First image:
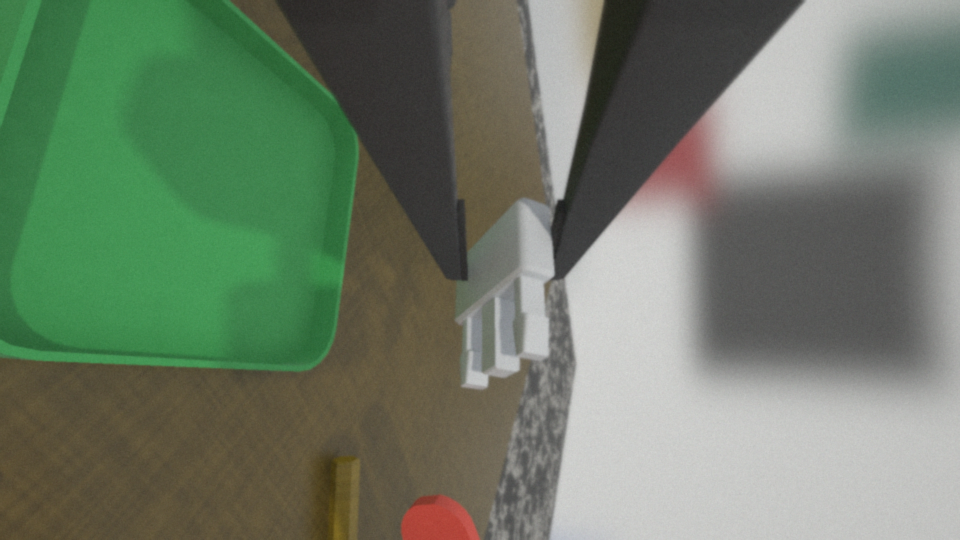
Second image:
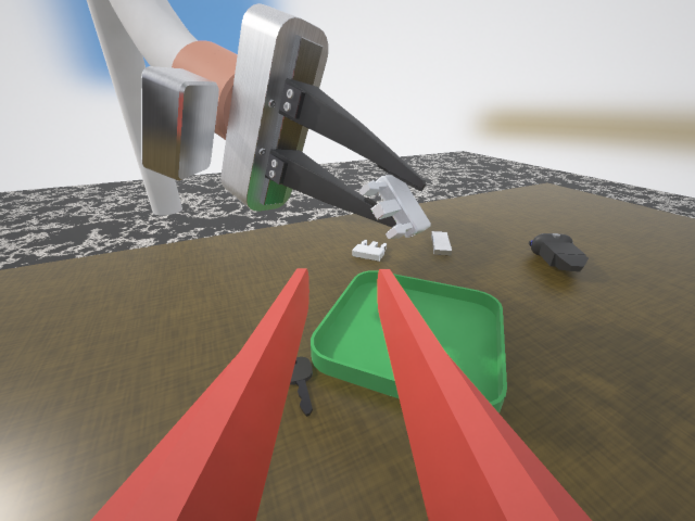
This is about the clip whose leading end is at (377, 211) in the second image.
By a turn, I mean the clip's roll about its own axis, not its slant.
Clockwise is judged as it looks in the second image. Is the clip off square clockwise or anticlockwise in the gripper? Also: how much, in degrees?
Clockwise, 28°
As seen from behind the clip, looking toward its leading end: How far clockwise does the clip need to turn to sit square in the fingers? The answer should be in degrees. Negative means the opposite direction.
28
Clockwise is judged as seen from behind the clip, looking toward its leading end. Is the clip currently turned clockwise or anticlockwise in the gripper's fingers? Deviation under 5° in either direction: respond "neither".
Anticlockwise
